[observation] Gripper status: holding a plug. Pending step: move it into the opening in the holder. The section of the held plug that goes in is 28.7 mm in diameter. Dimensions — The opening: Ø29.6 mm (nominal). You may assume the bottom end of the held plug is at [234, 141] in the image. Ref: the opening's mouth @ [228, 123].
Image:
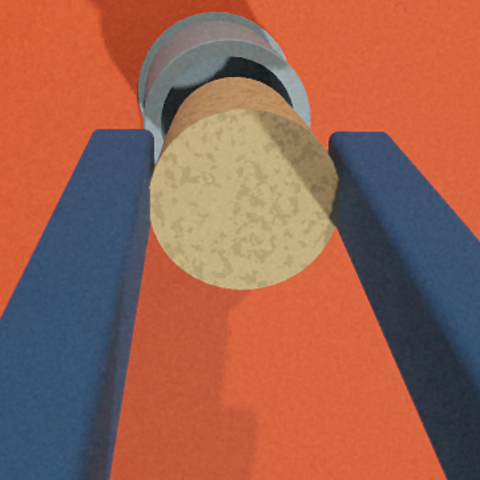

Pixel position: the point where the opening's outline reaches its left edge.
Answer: [160, 125]

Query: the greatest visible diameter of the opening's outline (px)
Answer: 134

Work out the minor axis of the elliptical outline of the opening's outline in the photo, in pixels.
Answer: 130

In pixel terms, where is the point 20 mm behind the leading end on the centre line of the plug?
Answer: [239, 171]

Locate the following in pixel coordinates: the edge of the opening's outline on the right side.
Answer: [294, 122]

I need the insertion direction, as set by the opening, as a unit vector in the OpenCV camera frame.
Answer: [-0.09, -0.32, 0.94]

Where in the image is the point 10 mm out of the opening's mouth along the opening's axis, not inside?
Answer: [232, 135]

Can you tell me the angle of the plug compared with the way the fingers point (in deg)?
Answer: 0

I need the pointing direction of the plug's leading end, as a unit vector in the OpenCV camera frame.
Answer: [-0.04, -0.34, 0.94]

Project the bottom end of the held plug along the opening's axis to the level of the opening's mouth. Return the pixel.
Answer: [228, 124]

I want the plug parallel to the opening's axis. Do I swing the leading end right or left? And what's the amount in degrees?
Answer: 3° left

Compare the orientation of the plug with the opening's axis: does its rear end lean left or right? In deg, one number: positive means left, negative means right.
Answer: 3

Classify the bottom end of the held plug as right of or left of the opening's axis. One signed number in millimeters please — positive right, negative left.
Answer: 0

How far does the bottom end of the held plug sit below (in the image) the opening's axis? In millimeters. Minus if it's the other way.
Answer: 0

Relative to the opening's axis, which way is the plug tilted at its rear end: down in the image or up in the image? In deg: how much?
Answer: 1° down

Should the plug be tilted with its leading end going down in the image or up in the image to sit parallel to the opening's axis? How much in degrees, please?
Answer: 1° down
